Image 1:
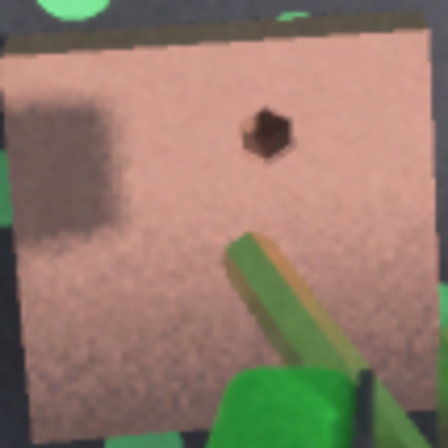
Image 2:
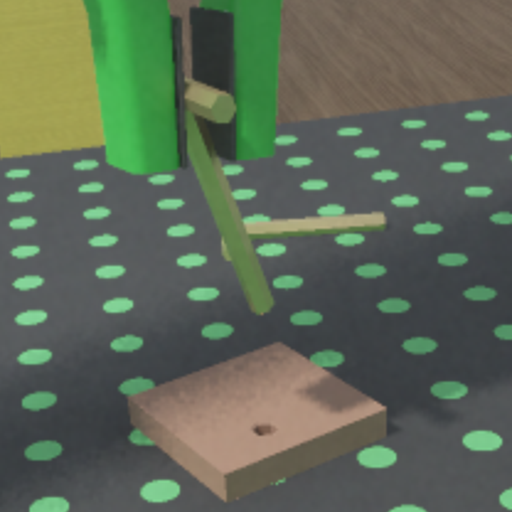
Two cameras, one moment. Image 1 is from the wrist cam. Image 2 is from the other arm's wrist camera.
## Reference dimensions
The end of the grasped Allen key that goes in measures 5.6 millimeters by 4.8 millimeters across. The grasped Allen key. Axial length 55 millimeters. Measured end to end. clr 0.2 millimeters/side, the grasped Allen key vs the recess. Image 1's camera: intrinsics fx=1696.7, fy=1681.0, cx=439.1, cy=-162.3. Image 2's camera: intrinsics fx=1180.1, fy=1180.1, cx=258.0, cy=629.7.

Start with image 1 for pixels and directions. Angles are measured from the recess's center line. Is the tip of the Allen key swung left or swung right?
It's swung left.
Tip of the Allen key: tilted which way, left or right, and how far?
17° to the left
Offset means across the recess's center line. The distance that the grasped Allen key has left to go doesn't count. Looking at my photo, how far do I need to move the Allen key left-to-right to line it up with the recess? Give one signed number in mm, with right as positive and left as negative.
+2 mm
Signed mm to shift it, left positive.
-2 mm
